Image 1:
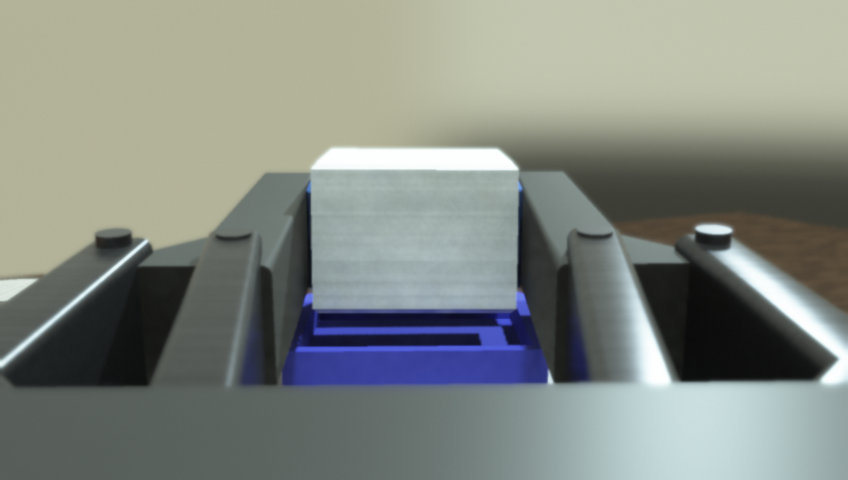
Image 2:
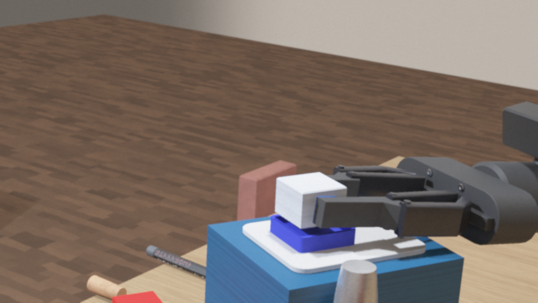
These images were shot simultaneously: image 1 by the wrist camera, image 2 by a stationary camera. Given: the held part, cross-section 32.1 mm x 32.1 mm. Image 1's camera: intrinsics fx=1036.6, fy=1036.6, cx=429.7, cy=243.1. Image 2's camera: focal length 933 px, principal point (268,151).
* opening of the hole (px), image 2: (312,222)
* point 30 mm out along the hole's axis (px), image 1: (414,142)
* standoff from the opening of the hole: 3.8 mm
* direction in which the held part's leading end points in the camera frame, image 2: [-0.05, 0.96, 0.28]
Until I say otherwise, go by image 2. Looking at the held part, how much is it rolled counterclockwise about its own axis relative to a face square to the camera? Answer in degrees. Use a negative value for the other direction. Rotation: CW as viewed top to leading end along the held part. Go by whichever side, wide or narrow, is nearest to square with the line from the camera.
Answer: +32
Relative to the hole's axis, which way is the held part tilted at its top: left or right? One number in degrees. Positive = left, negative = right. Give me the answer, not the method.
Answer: +1
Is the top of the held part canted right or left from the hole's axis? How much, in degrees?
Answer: 1° left
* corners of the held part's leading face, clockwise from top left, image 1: (333,276), (495,276), (510,312), (318,312)
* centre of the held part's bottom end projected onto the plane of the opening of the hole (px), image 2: (309,223)
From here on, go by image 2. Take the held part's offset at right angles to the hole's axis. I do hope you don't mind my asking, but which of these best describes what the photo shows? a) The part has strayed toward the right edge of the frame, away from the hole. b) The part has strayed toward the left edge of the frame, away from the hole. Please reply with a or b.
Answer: b
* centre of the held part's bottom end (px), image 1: (414,293)
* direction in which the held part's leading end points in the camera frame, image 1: [0.00, 0.99, 0.16]
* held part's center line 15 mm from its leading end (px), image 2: (310,195)
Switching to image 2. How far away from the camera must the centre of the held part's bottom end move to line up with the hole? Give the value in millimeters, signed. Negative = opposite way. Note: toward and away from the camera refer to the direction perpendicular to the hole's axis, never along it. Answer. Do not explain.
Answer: +1.6
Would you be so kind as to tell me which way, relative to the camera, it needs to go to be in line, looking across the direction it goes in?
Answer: Away from the camera
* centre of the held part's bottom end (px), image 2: (309,217)
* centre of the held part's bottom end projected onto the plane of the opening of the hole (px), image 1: (414,314)
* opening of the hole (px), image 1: (415,318)
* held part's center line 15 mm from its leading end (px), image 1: (414,207)
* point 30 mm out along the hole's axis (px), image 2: (316,177)
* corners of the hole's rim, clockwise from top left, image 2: (274,216), (321,209), (352,228), (302,236)
